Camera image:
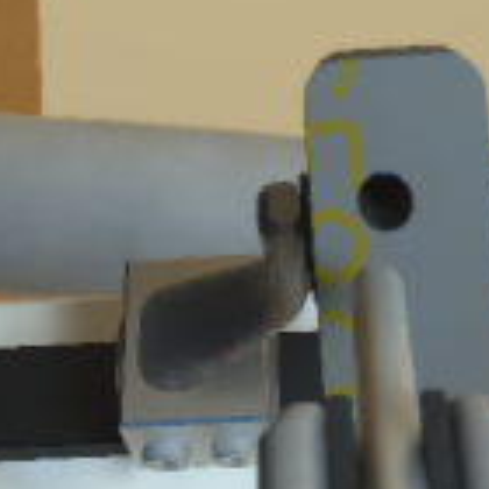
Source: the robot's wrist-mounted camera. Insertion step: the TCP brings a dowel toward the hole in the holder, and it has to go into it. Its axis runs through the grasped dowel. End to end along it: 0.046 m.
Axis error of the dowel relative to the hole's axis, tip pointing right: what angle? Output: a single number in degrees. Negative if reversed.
-1
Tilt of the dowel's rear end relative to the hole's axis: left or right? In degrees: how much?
1° right
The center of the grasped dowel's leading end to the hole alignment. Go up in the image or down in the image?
up
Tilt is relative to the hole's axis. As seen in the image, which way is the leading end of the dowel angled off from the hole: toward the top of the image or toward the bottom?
top
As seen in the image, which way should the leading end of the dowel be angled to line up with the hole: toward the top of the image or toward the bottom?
bottom
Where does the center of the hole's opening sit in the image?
[384, 201]
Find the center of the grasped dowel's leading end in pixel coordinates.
[377, 287]
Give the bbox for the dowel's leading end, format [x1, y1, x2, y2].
[358, 268, 395, 306]
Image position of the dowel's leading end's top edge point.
[376, 268]
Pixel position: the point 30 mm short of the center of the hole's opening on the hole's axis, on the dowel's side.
[390, 261]
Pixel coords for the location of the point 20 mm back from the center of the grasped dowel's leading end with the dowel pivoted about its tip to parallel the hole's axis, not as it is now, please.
[379, 343]
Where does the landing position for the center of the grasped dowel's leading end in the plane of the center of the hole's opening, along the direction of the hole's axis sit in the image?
[376, 268]
